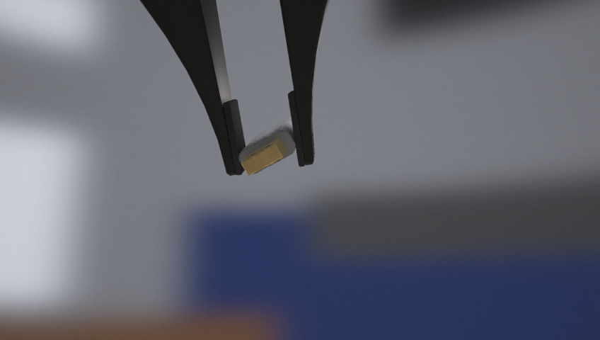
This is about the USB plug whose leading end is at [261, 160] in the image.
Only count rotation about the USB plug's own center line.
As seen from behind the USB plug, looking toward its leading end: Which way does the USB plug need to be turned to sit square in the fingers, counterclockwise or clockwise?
counterclockwise

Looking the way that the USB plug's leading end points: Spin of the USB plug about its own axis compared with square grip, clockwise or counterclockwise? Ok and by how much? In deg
clockwise, 20.5 degrees
